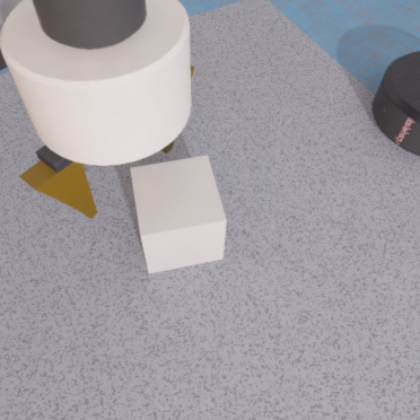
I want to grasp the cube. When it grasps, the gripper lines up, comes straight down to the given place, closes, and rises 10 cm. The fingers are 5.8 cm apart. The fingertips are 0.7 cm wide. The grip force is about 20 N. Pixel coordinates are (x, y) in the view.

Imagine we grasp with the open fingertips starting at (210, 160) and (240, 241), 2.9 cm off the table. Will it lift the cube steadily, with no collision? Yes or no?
No
